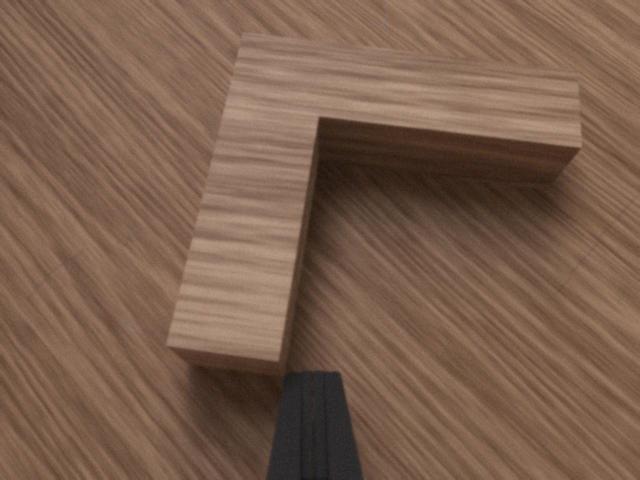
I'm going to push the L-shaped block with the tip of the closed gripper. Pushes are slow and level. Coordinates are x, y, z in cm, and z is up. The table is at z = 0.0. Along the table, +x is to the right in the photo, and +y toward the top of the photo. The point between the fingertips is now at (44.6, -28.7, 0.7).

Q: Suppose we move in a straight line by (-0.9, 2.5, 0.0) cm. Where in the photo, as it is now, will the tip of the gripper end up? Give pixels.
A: (275, 275)

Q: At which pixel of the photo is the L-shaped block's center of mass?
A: (343, 161)

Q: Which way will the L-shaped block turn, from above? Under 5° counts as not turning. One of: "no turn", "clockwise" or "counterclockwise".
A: clockwise

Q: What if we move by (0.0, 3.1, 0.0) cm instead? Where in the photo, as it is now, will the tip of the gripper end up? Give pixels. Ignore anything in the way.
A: (313, 251)
